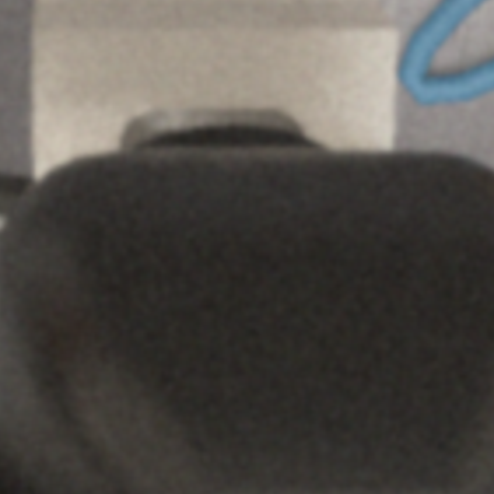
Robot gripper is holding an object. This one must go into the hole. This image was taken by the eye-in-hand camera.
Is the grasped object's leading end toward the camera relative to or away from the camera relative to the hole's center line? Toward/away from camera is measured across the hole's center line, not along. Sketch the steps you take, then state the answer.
Tip at [220, 166], hole at [213, 153]
Gap along the axis ≈ 8.7 mm
Pushed straight in, it lands at [213, 133]
Its miss has a component of 19.6 px toward the camera
Scale that way ≈ 11.56 px/mm
Offset = 19.6 / 11.56 = 1.7 mm
Final answer: toward
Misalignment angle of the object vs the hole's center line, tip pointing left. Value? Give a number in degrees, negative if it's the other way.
0
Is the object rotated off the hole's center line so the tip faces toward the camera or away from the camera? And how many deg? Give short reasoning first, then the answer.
Tip at [220, 166]
50 mm back along its center line: [284, 468]
If it were straight, that would be at [284, 452]
The difference has a component of 15.2 px away from the camera
At about 16.35 px/mm, that's 15.2 / 16.35 = 0.9 mm
Its rear end leans asin(0.9 / 50) = 1° that way, so its tip points toward the camera
Final answer: toward, 1 degree
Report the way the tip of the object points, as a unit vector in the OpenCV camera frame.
[-0.03, -0.32, 0.95]
